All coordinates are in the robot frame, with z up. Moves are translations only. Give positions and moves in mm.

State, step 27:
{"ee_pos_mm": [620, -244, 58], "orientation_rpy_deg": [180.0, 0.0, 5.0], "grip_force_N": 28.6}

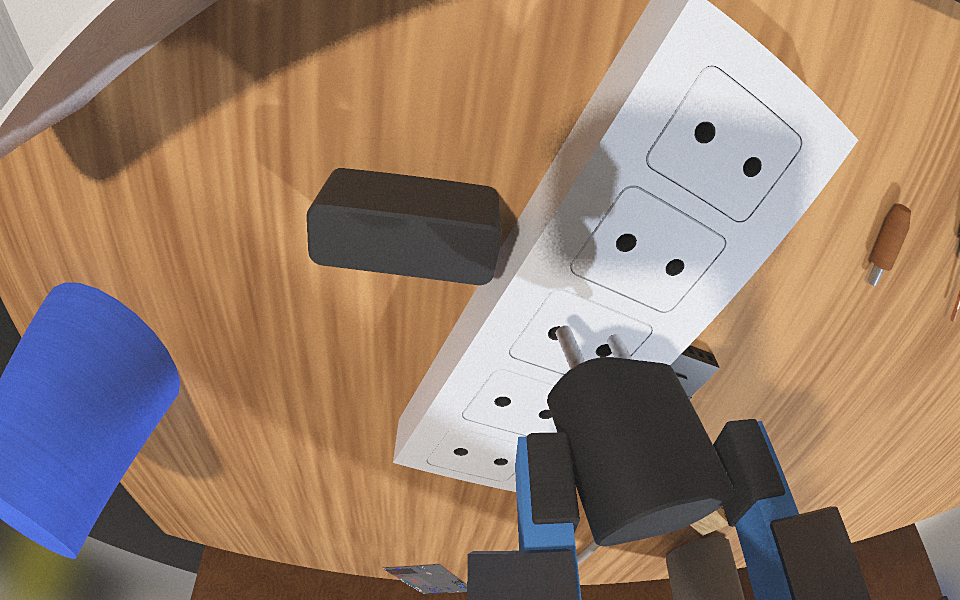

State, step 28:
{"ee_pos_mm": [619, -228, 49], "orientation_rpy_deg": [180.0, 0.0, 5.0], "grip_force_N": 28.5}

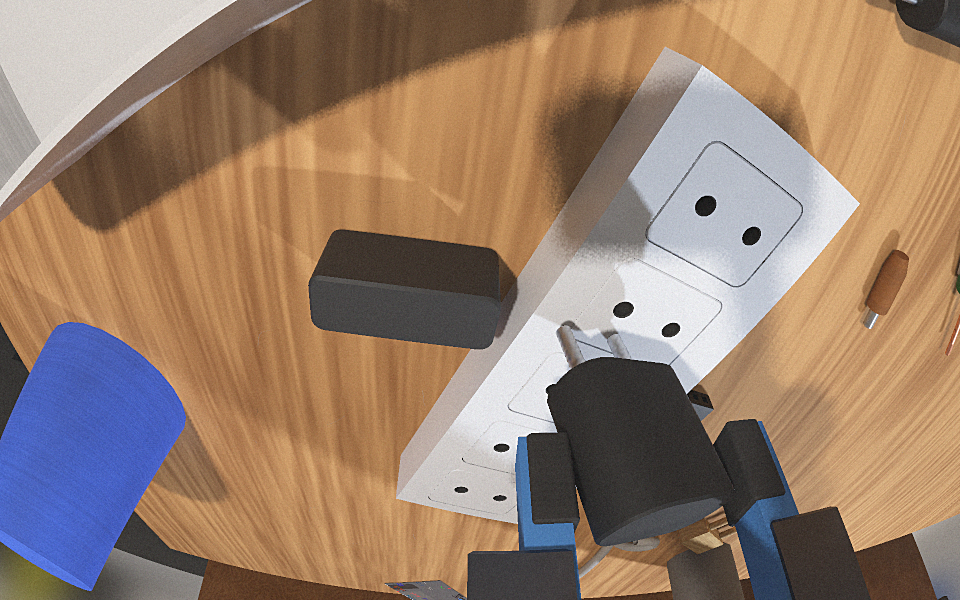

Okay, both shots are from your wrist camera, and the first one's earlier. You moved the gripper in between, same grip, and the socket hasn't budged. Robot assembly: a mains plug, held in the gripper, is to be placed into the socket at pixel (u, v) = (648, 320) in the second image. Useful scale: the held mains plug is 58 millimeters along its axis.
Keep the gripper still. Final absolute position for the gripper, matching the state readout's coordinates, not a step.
[619, -228, 49]
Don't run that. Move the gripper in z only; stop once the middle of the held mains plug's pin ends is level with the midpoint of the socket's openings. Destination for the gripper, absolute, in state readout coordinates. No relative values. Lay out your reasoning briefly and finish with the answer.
Now at [619, -228, 49]
Move by [0, 0, -3]
x: 619 + 0 = 619
y: -228 + 0 = -228
z: 49 - 3 = 46
So: [619, -228, 46]
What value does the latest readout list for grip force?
28.5 N
